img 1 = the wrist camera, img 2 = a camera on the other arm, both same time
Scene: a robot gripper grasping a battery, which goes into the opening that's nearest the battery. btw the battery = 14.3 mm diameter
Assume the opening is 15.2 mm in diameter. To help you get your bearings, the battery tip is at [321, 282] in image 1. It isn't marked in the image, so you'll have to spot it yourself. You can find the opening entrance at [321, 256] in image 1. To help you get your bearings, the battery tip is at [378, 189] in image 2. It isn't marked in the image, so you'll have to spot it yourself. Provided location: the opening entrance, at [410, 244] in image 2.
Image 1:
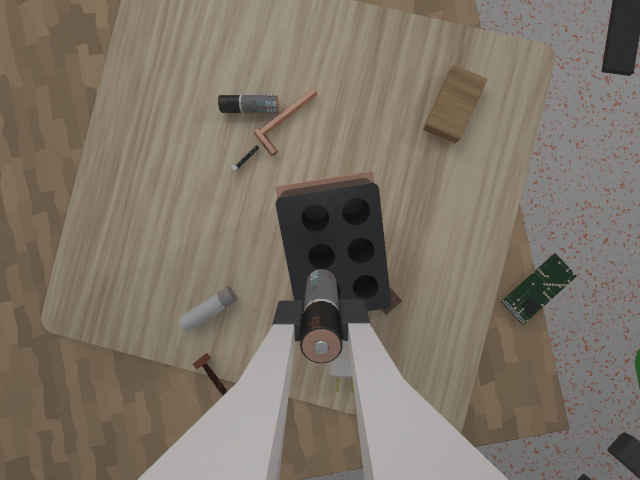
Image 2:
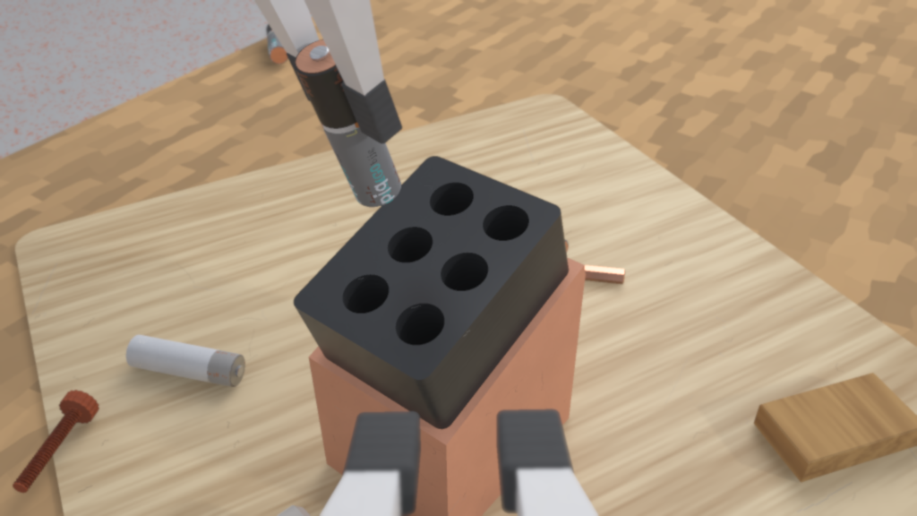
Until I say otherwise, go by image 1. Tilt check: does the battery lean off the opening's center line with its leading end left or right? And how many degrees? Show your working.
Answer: Leading end at [321, 282]
50 mm back along its center line: [321, 346]
If it were straight, that would be at [323, 343]
The difference has a component of 2.6 px left
At about 3.0 px/mm, that's 2.6 / 3.0 = 0.9 mm
Its back end leans asin(0.9 / 50) = 1° that way, so its leading end points right
Final answer: right, 1°
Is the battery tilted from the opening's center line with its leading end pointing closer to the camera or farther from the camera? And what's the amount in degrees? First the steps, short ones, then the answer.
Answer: If it were straight, the battery would be seen about 24° from end-on
It's seen about 25° from end-on
Its back end leans 25 - 24 = 1° farther from the camera, so its leading end points closer to the camera
Final answer: closer, 1°
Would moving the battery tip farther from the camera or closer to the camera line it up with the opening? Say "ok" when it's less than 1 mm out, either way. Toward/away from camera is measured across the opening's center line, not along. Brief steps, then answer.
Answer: Image 1: leading end at [321, 282], opening at [321, 256]
Image 2: leading end at [378, 189], opening at [410, 244]
Let g be the gap along the axis, d the offset away from image 1's camera, and s the offset to the right in image 1
s ≈ -0.6 mm
In image 1 it looks 12.5 mm out along the axis: 0.32 g + 0.95 d = 12.5
In image 2 it looks 18.5 mm out along the axis: 0.67 g - 0.36 d - 0.65 s = 18.5
Solving: g = 28.9 mm, d = 3.4 mm
Final answer: closer
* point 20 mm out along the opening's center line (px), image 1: [322, 269]
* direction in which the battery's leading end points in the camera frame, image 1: [0.01, -0.30, 0.95]
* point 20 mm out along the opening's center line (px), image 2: [394, 203]
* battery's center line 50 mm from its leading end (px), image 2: [320, 55]
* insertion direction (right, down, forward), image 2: [0.19, 0.61, 0.77]
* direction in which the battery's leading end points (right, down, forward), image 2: [0.22, 0.61, 0.77]
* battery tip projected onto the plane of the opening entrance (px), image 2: [401, 250]
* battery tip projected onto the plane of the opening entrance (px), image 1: [320, 262]
